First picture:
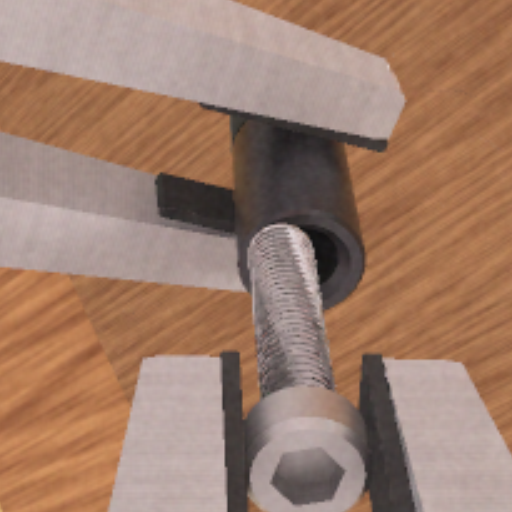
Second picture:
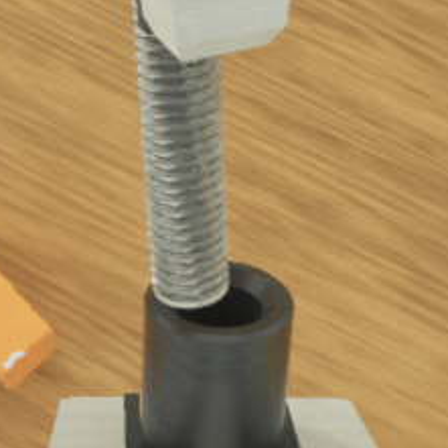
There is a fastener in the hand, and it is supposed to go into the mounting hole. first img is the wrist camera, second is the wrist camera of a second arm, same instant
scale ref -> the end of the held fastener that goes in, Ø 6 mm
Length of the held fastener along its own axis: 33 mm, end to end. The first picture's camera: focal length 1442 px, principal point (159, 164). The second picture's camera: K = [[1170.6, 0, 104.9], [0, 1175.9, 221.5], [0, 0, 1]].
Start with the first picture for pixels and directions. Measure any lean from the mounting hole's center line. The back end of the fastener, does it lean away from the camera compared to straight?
No
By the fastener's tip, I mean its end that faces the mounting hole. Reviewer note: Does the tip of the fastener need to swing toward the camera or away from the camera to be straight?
The tip needs to swing 5° toward the camera.
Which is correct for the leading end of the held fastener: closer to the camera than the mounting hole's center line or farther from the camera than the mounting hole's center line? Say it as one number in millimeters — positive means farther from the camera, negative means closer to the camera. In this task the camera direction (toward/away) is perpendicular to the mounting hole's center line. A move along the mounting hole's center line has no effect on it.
-3.7
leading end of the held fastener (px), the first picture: (280, 250)
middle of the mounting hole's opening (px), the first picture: (301, 265)
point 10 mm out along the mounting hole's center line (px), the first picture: (309, 329)
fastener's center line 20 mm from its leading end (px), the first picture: (295, 372)
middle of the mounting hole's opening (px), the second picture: (219, 295)
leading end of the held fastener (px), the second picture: (190, 287)
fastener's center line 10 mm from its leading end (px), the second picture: (184, 172)
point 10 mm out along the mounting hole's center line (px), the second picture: (225, 184)
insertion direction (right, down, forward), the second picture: [0.00, 0.88, 0.48]
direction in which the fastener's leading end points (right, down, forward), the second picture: [0.08, 0.86, 0.51]
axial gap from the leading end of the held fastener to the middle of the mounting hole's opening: 2.8 mm
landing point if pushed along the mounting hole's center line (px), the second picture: (189, 318)
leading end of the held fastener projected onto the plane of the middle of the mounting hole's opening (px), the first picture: (279, 234)
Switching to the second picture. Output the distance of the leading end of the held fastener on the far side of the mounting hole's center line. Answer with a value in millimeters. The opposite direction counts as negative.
-3.5
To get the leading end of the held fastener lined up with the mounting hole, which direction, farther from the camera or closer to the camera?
farther
